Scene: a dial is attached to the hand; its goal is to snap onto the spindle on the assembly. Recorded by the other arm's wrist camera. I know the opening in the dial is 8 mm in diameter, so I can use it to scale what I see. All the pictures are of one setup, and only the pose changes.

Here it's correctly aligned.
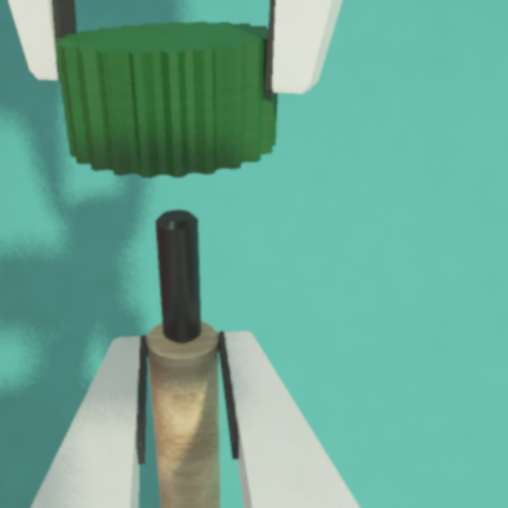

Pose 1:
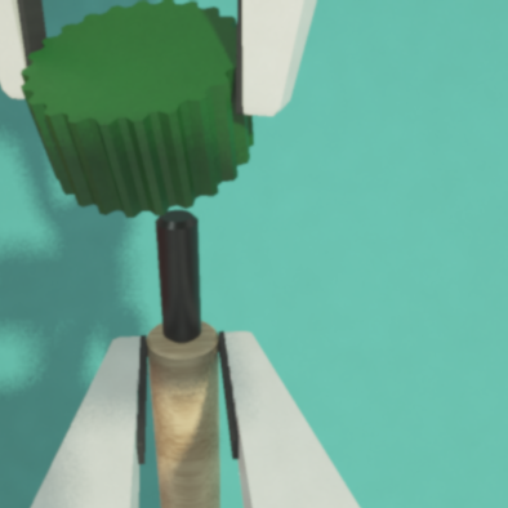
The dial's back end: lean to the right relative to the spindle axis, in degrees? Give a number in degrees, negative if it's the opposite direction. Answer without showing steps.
-7
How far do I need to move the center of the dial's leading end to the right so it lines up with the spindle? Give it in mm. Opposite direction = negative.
3
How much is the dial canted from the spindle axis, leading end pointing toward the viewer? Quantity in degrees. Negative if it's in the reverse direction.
-20
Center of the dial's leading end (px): [153, 147]
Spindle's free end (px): [176, 215]

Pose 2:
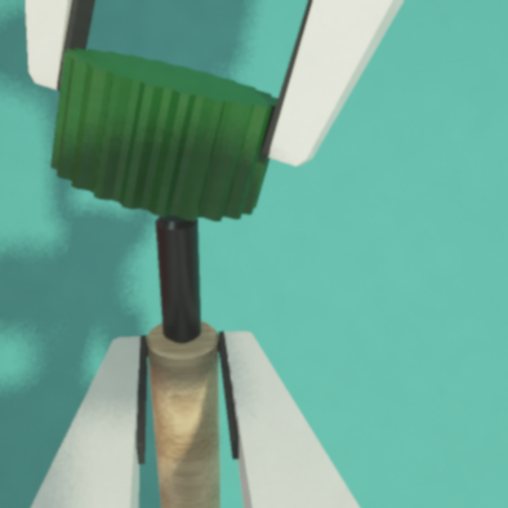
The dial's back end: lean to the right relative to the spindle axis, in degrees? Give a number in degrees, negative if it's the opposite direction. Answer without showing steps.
15
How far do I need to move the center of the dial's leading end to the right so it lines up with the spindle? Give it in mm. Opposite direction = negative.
3
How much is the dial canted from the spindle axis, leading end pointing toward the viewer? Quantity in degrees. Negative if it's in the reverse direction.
3
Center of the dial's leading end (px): [155, 181]
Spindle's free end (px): [176, 215]

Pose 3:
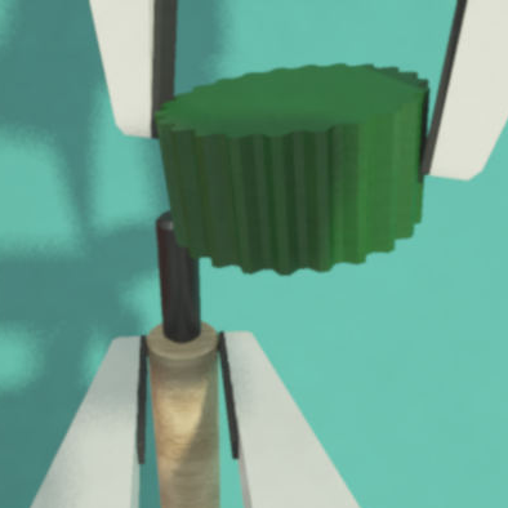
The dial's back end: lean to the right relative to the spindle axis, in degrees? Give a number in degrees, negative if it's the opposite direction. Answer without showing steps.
-6
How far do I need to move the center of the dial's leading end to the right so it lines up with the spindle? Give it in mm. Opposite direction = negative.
-18
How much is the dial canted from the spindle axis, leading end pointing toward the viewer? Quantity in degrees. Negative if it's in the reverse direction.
-1
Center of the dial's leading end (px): [293, 215]
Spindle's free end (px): [176, 215]

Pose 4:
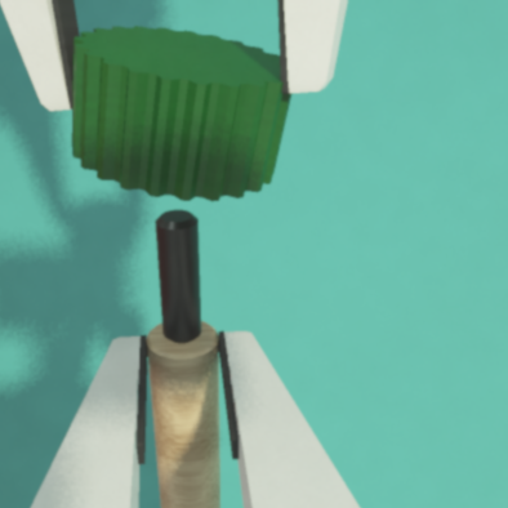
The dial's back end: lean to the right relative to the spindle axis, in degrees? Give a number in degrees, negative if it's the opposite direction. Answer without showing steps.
10
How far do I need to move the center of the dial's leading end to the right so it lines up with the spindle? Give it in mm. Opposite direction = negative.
0
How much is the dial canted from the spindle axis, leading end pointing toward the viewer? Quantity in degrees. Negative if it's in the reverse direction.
-4
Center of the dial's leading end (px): [174, 156]
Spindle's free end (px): [176, 215]

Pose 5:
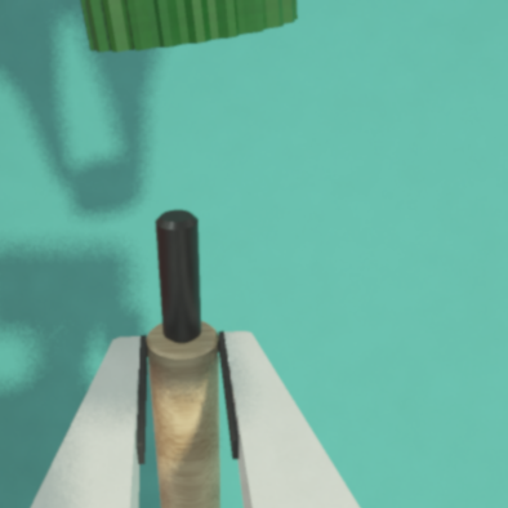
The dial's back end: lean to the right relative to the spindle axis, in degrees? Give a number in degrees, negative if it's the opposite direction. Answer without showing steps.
-6
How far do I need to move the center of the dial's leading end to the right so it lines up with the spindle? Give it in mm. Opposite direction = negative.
-4
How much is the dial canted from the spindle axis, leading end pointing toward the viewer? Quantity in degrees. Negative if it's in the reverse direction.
2
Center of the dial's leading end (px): [192, 33]
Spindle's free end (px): [176, 215]

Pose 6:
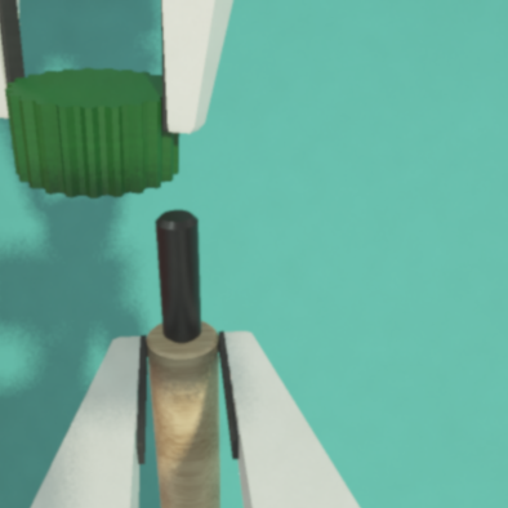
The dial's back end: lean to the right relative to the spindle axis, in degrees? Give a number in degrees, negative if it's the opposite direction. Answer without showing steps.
3
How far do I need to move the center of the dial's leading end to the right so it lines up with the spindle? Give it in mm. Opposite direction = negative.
14
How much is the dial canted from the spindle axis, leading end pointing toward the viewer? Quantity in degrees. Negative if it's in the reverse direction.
-2
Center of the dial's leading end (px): [98, 167]
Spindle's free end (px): [176, 215]
